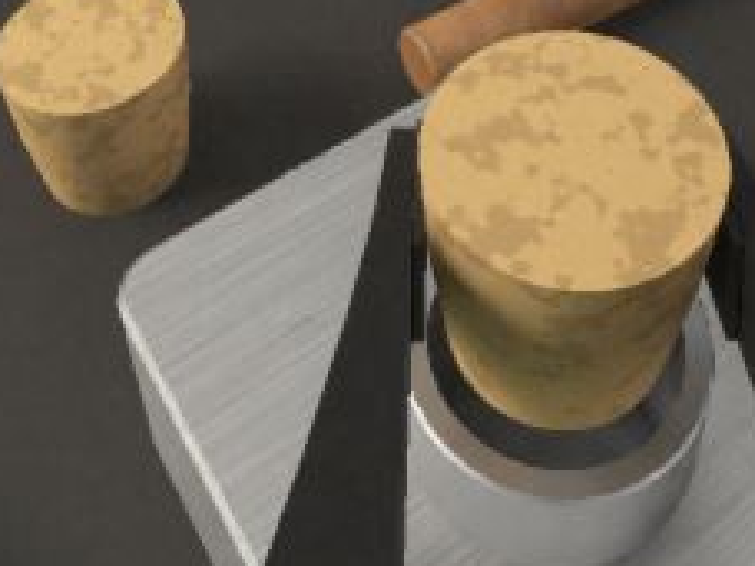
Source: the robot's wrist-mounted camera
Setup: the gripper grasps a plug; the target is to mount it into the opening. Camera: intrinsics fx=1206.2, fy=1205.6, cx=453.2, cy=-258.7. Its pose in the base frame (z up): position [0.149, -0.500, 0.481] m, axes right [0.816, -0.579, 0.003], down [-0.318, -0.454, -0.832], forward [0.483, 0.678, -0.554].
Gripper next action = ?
It's lined up and straight, so slide it straight in.

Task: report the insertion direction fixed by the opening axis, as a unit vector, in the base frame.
[0.00, 0.00, -1.00]

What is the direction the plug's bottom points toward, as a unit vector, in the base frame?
[0.00, 0.00, -1.00]

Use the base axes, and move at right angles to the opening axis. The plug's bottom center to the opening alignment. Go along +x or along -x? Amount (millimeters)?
+x, 0.2 mm

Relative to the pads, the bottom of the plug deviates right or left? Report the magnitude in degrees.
0°

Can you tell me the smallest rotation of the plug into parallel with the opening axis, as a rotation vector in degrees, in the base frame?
[0, 0, 0]

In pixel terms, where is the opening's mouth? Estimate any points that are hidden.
(555, 334)

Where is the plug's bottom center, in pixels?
(556, 317)

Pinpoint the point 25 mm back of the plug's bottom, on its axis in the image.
(571, 161)

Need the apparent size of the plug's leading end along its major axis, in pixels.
225 px

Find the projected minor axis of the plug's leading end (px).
205 px

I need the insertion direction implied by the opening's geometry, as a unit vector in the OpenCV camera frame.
[0.00, 0.83, 0.55]

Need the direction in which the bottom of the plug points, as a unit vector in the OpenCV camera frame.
[-0.01, 0.83, 0.55]

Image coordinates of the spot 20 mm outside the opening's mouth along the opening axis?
(566, 217)

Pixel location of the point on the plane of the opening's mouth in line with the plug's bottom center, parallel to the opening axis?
(554, 337)

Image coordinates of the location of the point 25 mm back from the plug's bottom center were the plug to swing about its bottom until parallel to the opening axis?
(570, 161)

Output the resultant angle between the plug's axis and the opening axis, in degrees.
0°
